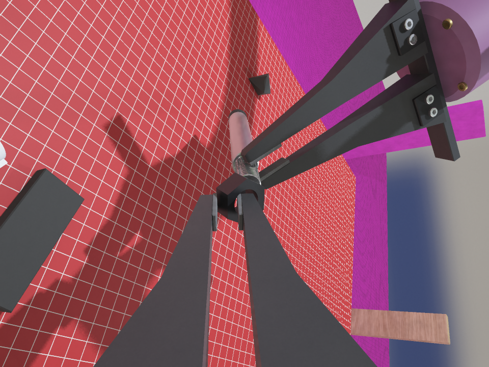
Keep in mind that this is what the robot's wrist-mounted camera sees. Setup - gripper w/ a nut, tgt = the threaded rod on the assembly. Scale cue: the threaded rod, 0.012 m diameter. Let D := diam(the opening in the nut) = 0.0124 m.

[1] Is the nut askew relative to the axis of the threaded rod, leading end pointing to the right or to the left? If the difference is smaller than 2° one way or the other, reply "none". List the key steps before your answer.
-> Leading end at (234, 195)
10 mm back along its center line: (246, 202)
If it were straight, that would be at (235, 205)
The difference has a component of 11.5 px to the right
At about 2.3 px/mm, that's 11.5 / 2.3 = 5.0 mm
Its rear end leans asin(5.0 / 10) = 30° that way, so its leading end points to the left
Answer: left
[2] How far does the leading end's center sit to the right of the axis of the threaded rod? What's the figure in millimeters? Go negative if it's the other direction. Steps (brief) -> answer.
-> Leading end at (234, 195), threaded rod at (248, 186)
Gap along the axis ≈ 5.1 mm
Pushed straight on, it lands at (233, 190)
Its miss has a component of 15.3 px to the left
Scale that way ≈ 2.12 px/mm
Offset = 15.3 / 2.12 = 7.2 mm
Answer: -7.2
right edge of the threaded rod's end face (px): (260, 184)
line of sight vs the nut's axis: 38°
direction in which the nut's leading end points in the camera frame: [-0.55, -0.30, 0.78]
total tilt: 30°
